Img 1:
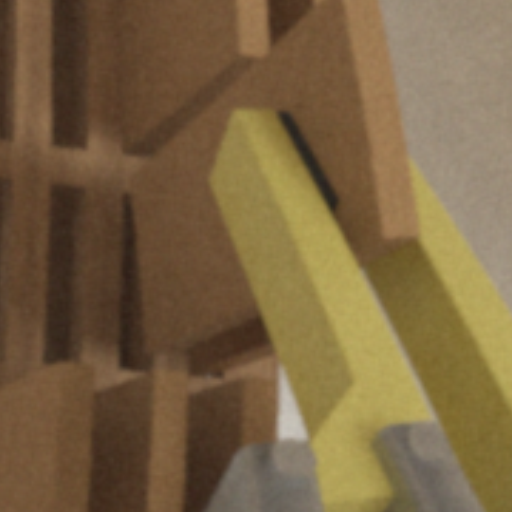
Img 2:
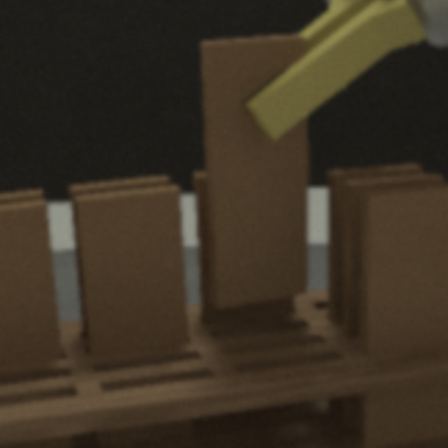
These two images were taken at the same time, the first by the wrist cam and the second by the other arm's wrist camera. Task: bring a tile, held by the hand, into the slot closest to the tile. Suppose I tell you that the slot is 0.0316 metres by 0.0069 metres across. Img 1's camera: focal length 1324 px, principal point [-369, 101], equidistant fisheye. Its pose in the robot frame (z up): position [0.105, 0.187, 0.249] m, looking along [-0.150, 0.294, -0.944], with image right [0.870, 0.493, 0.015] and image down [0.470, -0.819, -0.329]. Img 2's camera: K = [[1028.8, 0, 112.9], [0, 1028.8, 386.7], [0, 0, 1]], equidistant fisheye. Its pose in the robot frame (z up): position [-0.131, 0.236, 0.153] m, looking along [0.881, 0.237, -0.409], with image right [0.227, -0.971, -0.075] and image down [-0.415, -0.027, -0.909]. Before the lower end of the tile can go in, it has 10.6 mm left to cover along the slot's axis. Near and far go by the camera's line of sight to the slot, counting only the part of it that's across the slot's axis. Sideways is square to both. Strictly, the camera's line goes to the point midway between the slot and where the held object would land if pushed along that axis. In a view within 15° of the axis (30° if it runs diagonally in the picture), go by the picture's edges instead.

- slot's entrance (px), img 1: [138, 281]

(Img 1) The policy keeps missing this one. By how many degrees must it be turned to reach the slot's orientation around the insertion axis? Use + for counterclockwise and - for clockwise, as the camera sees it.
-7°

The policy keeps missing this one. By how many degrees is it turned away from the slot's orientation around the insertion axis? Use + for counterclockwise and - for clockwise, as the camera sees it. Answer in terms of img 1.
7°
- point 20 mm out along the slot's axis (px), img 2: [258, 267]
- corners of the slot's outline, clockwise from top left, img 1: [122, 191], [157, 195], [154, 373], [117, 370]
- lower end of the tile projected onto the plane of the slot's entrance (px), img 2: [260, 331]
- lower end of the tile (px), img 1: [152, 264]
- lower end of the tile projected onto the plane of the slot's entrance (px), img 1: [129, 277]

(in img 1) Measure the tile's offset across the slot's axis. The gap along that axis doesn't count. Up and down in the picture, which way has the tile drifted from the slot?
Up

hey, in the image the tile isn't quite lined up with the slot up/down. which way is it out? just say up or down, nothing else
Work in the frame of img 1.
up
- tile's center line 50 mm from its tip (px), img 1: [279, 178]
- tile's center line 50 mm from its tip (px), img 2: [256, 136]

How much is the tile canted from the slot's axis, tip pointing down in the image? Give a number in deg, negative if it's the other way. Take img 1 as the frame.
1
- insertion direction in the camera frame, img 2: [0.07, 0.91, 0.41]
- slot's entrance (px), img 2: [260, 328]
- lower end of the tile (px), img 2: [259, 298]

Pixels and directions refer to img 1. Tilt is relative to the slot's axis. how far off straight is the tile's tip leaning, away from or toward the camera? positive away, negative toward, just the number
+2°

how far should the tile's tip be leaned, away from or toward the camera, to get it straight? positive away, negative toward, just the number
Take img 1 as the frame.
-2°
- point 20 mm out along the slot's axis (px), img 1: [185, 255]
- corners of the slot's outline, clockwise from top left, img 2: [207, 331], [304, 319], [312, 326], [213, 339]

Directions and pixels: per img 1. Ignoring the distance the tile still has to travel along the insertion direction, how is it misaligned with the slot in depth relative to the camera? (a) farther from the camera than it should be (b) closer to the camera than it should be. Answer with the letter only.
b

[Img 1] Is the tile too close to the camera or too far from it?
Too close

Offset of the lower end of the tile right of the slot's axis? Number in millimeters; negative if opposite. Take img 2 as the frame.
0.0

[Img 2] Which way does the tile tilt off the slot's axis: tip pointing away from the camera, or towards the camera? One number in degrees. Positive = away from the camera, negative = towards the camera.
2

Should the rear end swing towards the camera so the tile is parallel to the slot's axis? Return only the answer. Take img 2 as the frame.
no

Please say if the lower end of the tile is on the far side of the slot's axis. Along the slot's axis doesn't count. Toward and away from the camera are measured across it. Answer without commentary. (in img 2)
no
